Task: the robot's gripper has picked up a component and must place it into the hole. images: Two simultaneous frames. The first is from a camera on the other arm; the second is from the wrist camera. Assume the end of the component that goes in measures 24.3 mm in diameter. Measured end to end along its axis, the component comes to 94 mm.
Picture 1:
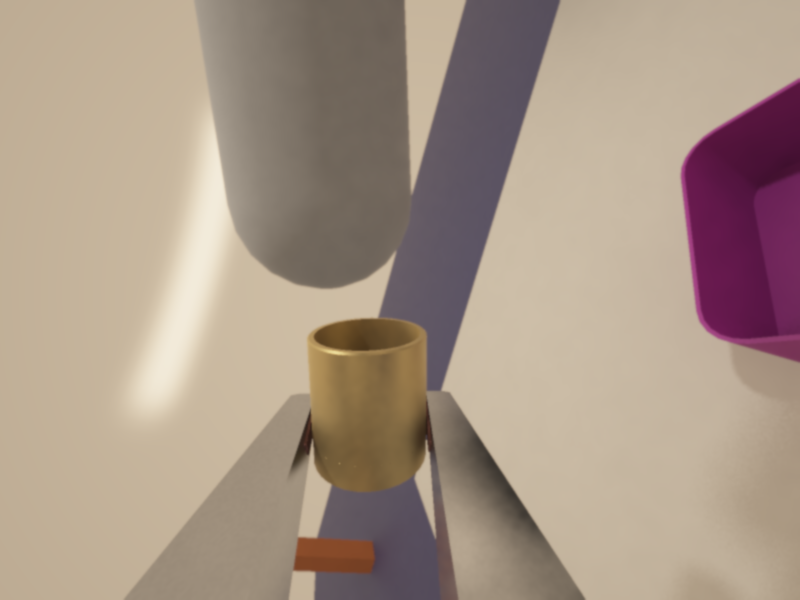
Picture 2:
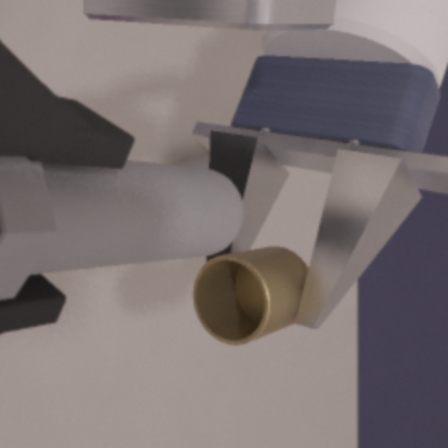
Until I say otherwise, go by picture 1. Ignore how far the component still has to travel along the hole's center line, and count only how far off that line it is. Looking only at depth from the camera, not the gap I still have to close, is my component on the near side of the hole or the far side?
It's on the near side.

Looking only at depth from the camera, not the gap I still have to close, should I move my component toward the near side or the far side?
Toward the far side.

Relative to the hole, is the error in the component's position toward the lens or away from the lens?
Toward the lens

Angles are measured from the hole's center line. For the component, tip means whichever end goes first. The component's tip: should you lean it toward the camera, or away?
toward

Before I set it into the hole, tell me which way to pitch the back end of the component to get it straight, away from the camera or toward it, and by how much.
Away from the camera by 3°

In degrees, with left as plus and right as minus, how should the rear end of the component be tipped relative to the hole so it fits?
-3°

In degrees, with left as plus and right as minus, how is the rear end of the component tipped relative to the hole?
+3°

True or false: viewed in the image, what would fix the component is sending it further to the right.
True

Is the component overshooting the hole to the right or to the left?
left
